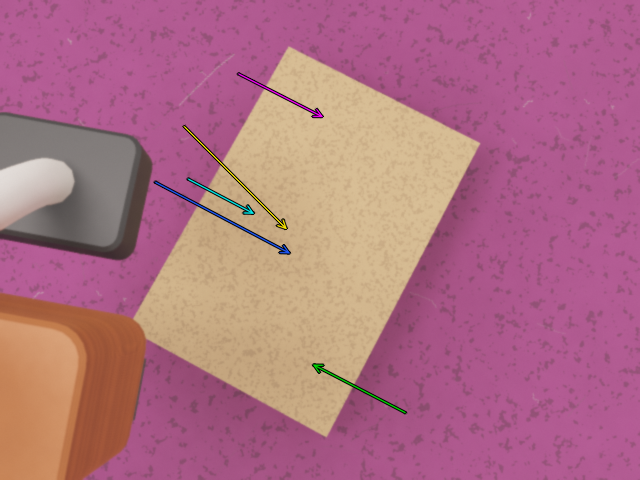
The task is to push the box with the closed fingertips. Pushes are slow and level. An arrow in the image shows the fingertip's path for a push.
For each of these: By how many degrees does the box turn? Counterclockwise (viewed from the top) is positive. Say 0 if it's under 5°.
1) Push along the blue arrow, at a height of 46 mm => 19
